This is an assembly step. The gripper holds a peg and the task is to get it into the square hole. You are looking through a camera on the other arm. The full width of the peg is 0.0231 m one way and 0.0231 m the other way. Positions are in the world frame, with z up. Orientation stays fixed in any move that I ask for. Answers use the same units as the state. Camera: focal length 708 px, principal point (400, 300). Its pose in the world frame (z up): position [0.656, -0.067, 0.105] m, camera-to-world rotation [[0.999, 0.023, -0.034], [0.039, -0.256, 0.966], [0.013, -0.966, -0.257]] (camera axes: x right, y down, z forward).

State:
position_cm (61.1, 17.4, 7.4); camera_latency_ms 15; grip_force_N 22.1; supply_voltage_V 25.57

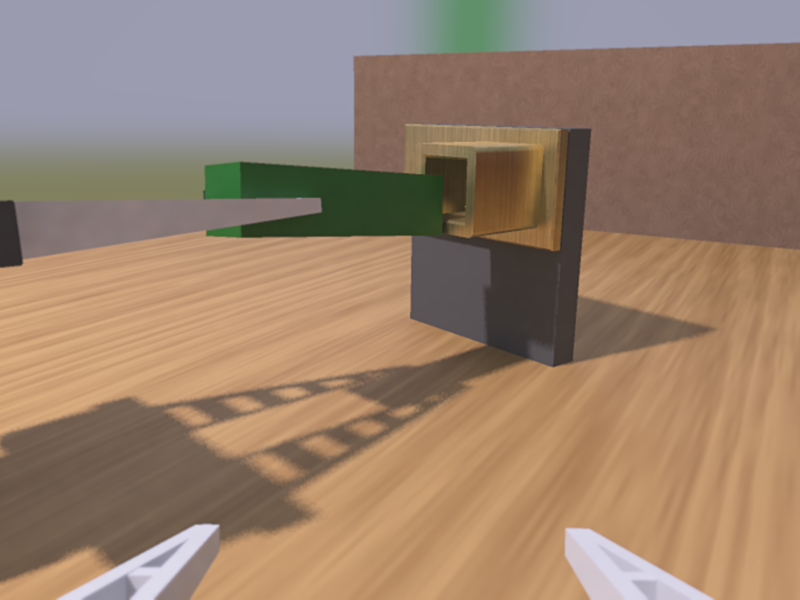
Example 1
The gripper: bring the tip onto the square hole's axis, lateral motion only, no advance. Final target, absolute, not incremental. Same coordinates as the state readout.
(61.8, 16.6, 8.1)
